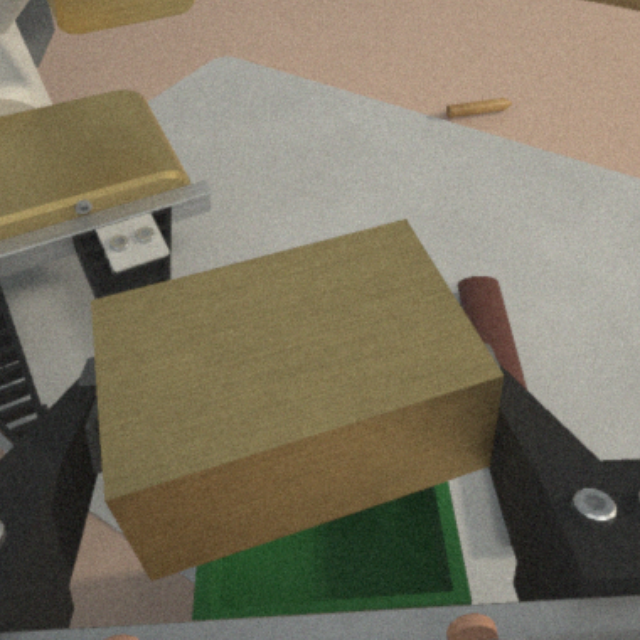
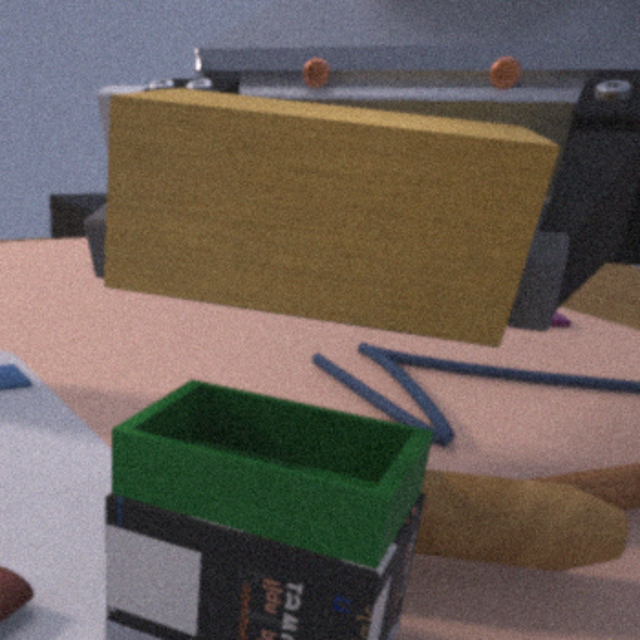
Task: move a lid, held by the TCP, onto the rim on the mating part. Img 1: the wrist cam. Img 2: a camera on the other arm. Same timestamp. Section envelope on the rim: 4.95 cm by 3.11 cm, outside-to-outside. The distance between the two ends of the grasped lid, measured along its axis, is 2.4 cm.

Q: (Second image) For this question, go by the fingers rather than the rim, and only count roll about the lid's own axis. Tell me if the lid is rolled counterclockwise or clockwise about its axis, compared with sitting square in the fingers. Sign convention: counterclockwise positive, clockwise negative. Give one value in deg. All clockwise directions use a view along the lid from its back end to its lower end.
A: 13.9

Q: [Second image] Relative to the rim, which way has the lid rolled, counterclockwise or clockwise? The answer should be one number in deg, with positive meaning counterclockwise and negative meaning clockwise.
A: 14.0

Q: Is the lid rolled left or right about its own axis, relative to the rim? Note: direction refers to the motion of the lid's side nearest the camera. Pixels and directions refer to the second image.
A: Right

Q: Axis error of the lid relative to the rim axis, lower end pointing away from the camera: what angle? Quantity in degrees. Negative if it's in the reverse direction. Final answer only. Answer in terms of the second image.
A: 1.1

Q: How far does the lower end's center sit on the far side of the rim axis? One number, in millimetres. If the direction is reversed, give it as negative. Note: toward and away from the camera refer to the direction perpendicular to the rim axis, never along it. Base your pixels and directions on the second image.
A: -6.0

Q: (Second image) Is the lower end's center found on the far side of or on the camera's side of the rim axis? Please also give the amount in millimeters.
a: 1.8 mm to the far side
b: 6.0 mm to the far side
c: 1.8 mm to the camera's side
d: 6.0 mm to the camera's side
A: d

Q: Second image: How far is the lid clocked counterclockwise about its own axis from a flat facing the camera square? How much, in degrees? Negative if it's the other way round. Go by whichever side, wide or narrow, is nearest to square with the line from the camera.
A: -3.7
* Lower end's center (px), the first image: (297, 426)
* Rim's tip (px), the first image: (328, 525)
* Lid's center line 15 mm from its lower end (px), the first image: (288, 373)
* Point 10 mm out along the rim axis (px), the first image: (327, 499)
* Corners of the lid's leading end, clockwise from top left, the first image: (129, 390), (405, 311), (489, 467), (151, 582)
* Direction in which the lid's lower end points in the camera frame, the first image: [0.06, 0.74, 0.66]
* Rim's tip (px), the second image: (275, 429)
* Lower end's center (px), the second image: (307, 286)
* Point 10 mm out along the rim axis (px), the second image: (281, 376)
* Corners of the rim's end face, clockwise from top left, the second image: (111, 428), (191, 379), (434, 430), (389, 498)
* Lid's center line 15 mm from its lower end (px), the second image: (324, 182)
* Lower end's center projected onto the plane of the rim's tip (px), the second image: (289, 444)
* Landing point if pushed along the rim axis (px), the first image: (304, 503)
